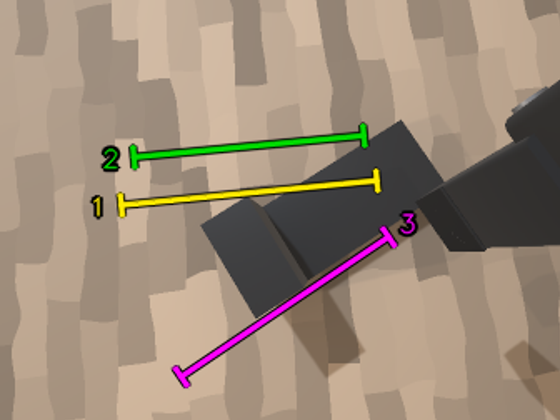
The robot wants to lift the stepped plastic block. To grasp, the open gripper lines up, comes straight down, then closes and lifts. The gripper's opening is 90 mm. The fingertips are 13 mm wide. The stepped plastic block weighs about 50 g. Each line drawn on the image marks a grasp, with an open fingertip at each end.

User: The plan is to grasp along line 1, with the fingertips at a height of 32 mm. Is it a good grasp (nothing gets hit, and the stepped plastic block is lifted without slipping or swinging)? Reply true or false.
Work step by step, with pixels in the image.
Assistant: Open fingertips: [121, 205] and [376, 180]
Way in: clear.
The fingers overlap it by 18 mm from their tips.
They meet a corner or a slope.
That's too steep for friction to hold.
Answer: false
